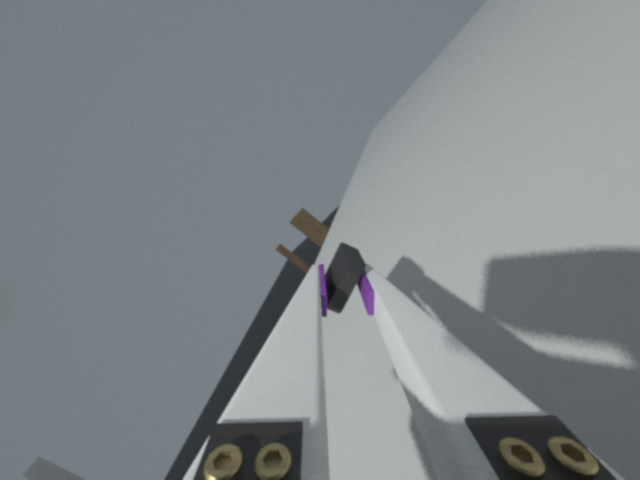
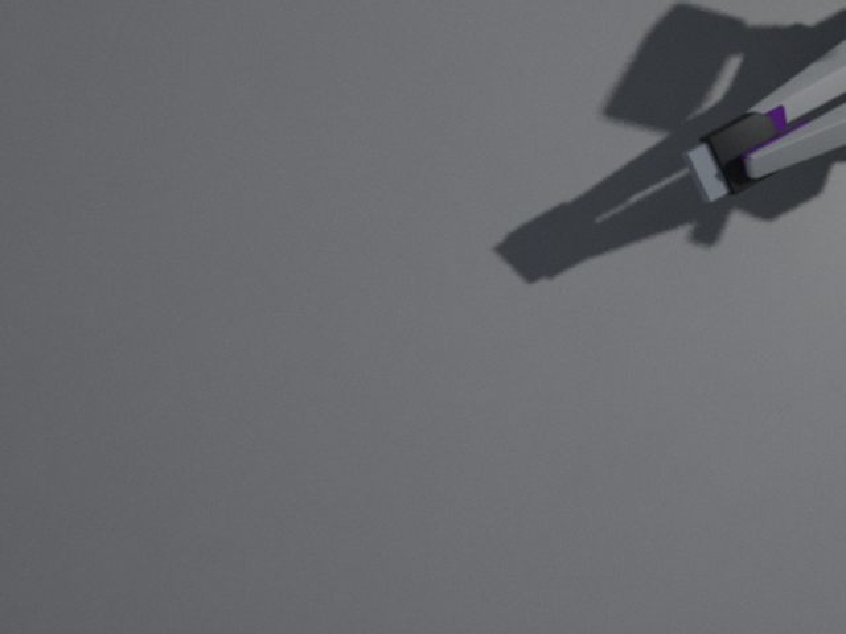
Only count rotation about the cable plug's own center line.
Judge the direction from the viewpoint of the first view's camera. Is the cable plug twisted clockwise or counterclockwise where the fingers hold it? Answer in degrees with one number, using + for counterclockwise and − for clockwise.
-26
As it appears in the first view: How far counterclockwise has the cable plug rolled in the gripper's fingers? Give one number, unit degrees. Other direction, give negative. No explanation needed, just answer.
-26
